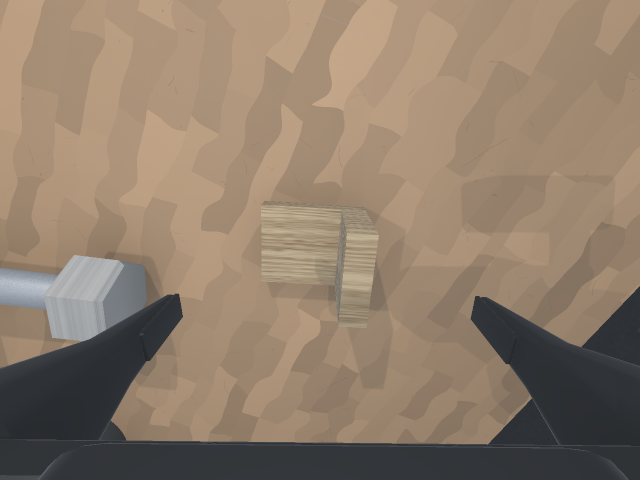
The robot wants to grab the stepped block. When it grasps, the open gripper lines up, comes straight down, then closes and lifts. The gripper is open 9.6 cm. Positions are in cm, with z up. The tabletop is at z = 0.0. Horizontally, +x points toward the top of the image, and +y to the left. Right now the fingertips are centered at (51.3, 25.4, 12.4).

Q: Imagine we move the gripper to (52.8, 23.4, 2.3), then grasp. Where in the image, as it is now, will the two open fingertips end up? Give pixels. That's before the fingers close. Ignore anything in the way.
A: (279, 196) and (432, 197)

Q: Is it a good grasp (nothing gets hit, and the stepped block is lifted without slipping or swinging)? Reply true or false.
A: false

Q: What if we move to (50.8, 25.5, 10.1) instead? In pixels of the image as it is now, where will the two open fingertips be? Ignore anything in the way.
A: (205, 284) and (439, 286)

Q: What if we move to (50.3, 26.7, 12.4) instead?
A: (147, 330) and (428, 333)
